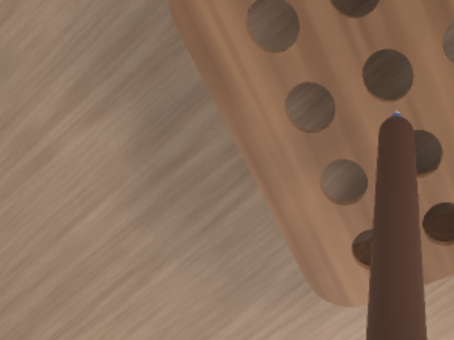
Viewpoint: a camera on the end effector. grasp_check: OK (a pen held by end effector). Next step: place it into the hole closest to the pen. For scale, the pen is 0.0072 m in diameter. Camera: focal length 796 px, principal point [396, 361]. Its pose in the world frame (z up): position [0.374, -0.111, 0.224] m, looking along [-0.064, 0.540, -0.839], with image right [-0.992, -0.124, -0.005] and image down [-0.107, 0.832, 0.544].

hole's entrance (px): [387, 76]
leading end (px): [396, 112]
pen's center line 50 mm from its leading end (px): [396, 195]
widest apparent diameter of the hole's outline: 53 px
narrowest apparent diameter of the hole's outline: 51 px
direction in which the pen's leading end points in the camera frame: [0.00, -0.54, 0.84]

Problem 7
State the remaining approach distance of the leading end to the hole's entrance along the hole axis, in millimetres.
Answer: Hard to tell from nearly end-on: about 0 to 17 mm. A side view would help.
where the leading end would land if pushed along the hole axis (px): [396, 103]

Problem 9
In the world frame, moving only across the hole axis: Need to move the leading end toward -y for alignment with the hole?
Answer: yes

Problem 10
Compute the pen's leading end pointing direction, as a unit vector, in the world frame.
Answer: [0.00, 0.00, -1.00]

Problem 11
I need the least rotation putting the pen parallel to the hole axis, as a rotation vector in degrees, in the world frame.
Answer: [0, 0, 0]

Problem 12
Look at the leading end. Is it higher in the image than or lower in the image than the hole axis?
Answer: lower

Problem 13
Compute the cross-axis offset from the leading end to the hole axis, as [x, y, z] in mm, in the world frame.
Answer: [2.7, -5.7, 0.0]

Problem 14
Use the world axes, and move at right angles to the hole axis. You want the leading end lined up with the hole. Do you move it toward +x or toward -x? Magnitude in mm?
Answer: +x, 2.7 mm
